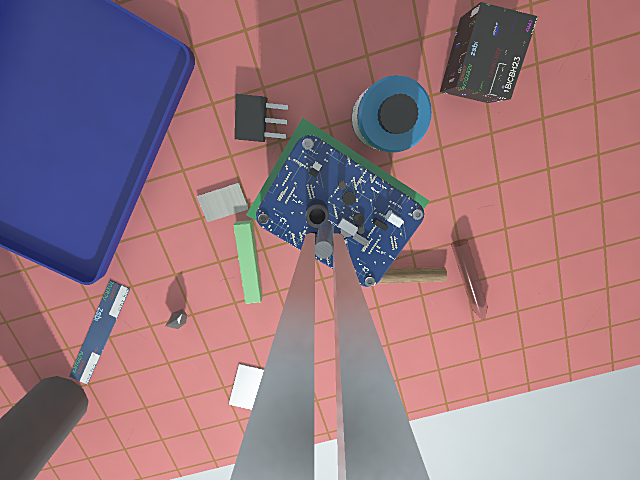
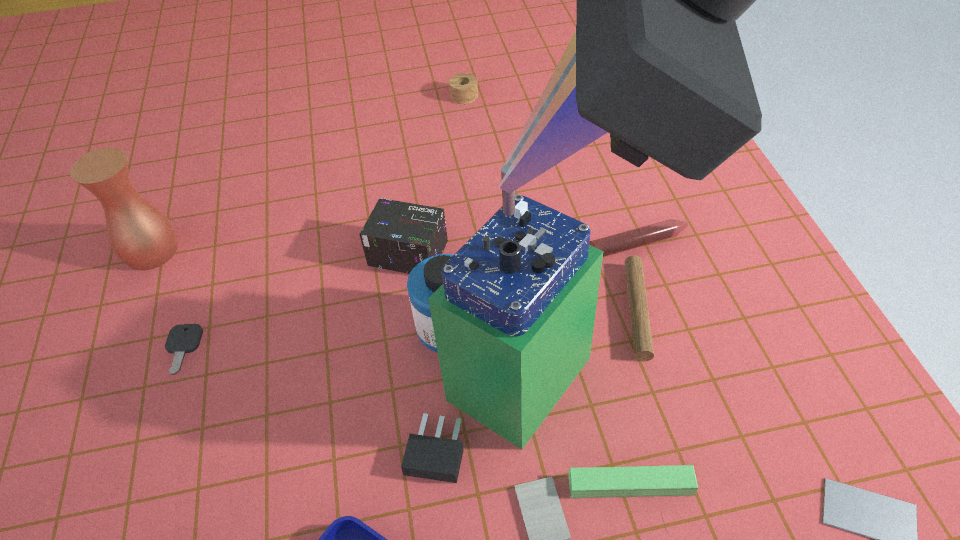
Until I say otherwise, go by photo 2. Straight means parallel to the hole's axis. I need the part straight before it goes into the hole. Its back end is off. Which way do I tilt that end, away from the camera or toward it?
Away from the camera.

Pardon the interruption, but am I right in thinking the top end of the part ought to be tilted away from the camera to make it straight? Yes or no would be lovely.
Yes

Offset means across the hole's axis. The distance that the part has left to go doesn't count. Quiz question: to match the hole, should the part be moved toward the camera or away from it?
Toward it
